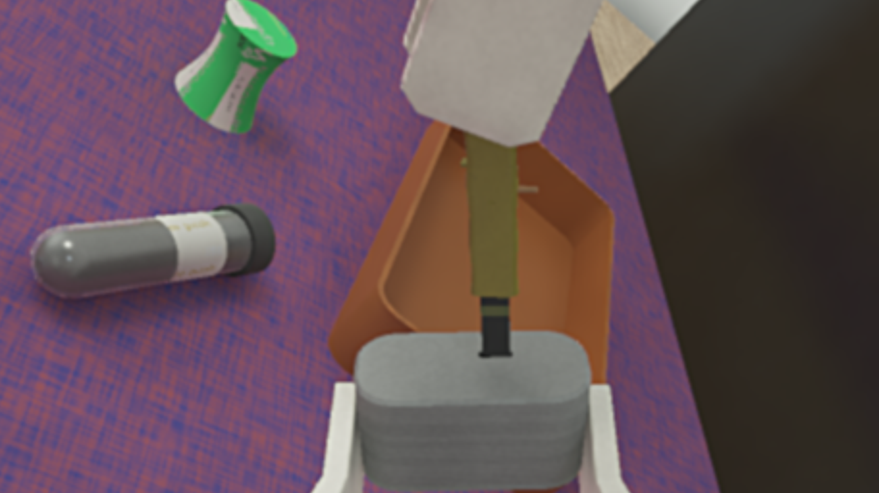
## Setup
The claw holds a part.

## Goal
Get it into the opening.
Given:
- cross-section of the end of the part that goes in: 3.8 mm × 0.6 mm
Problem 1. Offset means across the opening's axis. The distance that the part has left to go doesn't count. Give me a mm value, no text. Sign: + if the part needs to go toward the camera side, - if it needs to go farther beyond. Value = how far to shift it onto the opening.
-2.9
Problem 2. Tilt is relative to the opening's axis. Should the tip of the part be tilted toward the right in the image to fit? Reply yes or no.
no
